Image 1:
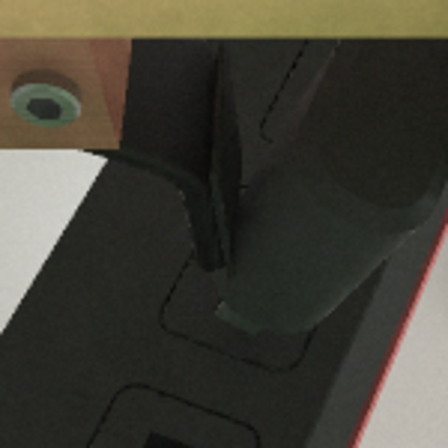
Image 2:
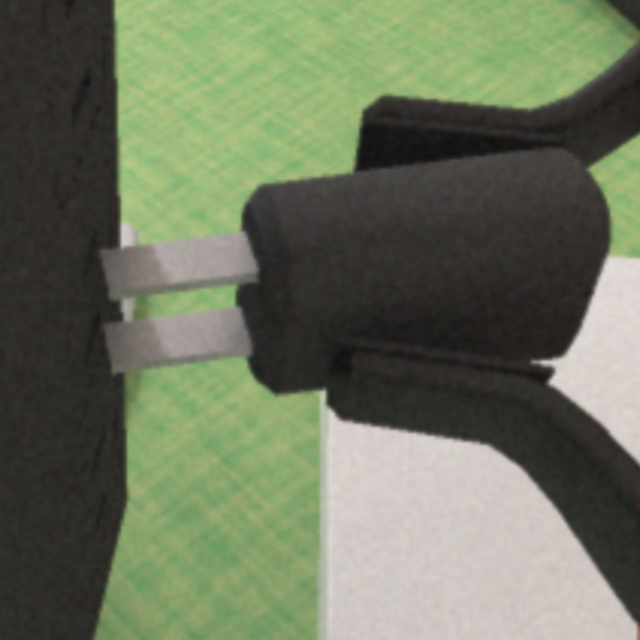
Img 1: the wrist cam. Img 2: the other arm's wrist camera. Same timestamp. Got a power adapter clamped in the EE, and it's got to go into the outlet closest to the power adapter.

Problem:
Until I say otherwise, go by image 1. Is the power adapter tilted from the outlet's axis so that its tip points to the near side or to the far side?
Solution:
far side

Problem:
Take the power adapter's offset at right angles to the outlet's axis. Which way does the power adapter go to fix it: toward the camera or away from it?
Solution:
Away from the camera, 2.2 mm.

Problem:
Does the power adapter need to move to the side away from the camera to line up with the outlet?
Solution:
Yes

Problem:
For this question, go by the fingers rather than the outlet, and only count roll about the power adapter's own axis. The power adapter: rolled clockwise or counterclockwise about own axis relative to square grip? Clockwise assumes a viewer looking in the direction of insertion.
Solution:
clockwise

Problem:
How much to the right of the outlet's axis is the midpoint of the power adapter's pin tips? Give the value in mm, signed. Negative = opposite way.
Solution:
-1.1

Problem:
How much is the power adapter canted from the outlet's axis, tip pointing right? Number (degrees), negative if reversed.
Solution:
-18
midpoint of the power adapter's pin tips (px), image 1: (253, 284)
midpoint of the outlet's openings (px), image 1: (260, 274)
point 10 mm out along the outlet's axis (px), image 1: (255, 238)
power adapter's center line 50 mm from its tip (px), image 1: (383, 125)
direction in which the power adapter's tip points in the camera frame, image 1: [-0.34, 0.35, 0.87]
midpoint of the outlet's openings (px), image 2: (91, 298)
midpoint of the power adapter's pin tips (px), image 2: (102, 313)
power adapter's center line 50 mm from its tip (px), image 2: (536, 257)
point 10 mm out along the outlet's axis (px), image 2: (179, 311)
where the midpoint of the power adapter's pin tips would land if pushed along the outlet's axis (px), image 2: (92, 312)
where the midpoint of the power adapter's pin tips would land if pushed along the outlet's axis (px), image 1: (254, 288)
